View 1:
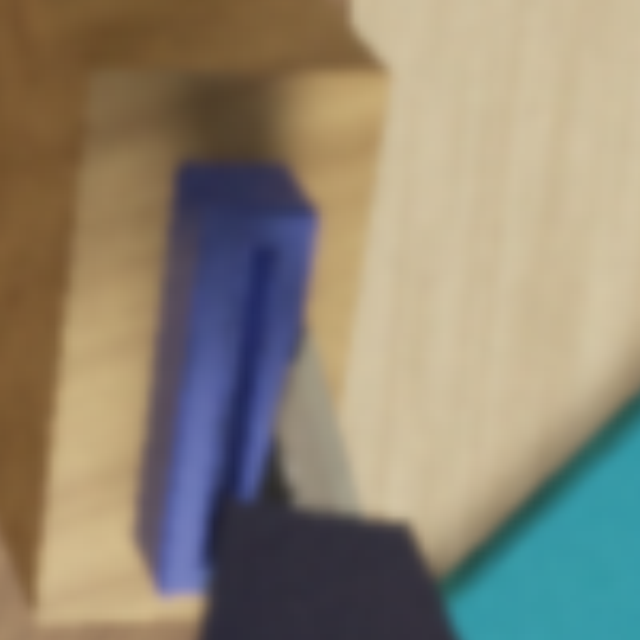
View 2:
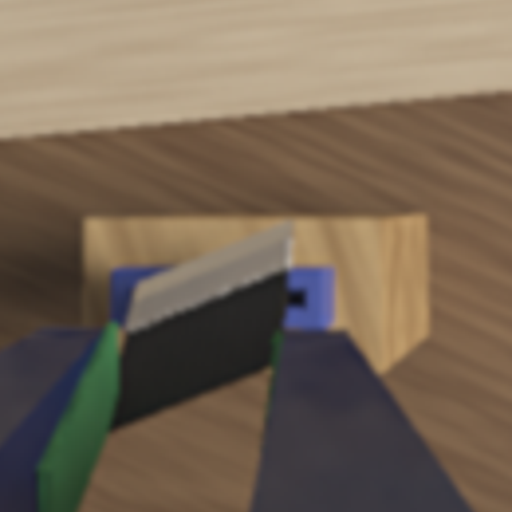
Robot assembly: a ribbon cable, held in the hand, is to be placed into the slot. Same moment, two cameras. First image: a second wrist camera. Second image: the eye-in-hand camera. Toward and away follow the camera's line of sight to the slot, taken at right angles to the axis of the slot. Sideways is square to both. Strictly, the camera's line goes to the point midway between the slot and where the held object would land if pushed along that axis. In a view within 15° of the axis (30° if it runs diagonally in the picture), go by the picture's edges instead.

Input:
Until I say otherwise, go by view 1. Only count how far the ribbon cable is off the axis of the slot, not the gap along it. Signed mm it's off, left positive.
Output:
-3.4 mm
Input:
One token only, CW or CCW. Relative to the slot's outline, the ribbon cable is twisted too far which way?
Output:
CCW
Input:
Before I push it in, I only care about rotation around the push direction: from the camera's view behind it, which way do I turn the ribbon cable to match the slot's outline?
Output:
Clockwise
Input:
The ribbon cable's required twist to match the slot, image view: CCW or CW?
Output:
CW
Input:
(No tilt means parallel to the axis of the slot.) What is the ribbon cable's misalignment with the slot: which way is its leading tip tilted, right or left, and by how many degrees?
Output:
Right, 25 degrees
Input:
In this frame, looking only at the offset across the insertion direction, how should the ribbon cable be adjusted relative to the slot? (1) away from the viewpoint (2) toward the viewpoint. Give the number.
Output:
2
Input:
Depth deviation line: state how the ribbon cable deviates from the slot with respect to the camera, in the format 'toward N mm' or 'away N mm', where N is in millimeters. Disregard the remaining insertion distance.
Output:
away 3.5 mm
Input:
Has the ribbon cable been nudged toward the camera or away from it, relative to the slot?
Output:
Away from it
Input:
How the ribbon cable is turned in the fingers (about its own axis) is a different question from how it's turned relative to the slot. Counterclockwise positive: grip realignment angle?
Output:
-25°
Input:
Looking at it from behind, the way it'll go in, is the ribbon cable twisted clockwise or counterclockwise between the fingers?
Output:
counterclockwise
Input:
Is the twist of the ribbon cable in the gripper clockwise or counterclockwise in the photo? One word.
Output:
counterclockwise
